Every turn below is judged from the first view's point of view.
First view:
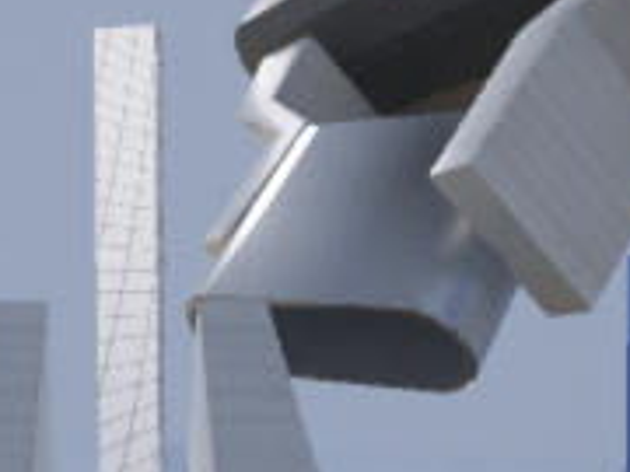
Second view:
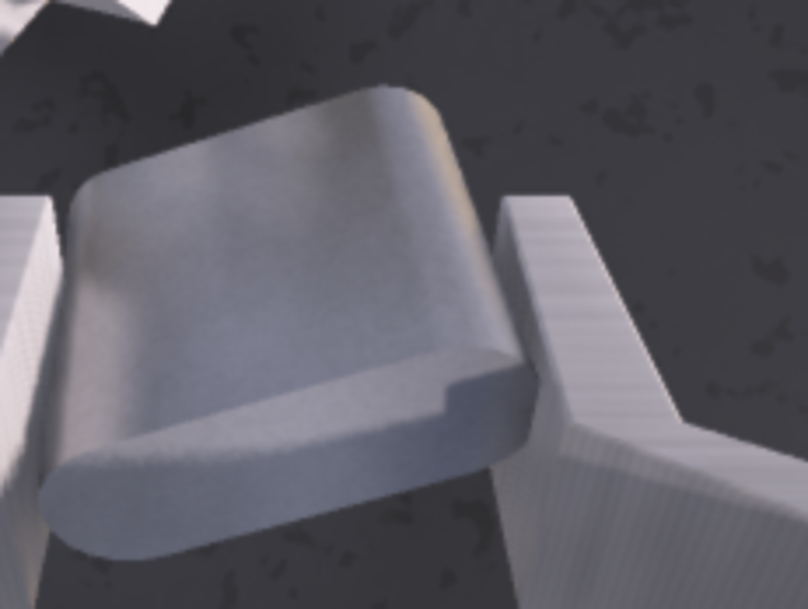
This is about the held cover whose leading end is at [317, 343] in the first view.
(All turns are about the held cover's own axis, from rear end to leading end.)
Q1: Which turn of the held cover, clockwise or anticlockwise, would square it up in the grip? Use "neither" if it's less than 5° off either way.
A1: anticlockwise
